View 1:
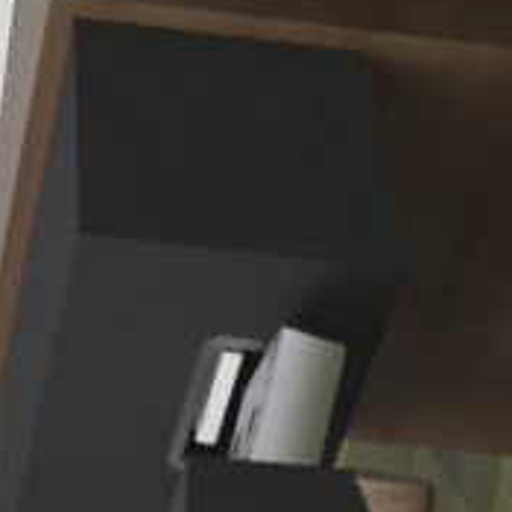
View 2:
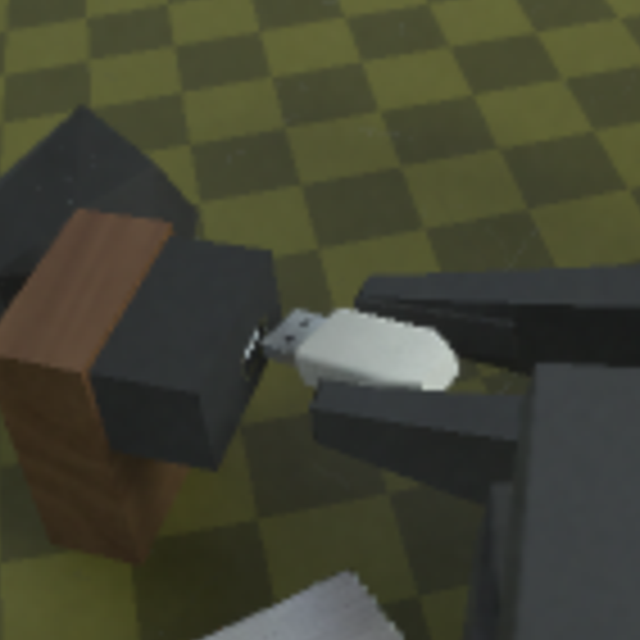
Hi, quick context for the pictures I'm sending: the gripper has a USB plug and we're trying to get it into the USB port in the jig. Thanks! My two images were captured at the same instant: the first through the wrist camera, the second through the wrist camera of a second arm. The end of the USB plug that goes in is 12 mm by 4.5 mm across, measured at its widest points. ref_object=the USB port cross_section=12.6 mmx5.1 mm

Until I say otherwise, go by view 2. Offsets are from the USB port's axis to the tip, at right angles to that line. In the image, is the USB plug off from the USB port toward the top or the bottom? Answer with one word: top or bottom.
top
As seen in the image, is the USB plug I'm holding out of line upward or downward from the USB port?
upward
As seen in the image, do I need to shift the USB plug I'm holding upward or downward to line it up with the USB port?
downward
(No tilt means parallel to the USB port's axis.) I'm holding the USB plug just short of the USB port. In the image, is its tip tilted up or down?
Up
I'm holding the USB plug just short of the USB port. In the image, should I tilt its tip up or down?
Down
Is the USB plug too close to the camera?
No.
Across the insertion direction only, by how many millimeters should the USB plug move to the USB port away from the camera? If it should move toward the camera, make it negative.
-7.2 mm
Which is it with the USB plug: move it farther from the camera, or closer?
Move it closer to the camera, 7.2 mm.
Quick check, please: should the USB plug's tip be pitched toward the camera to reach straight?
Yes
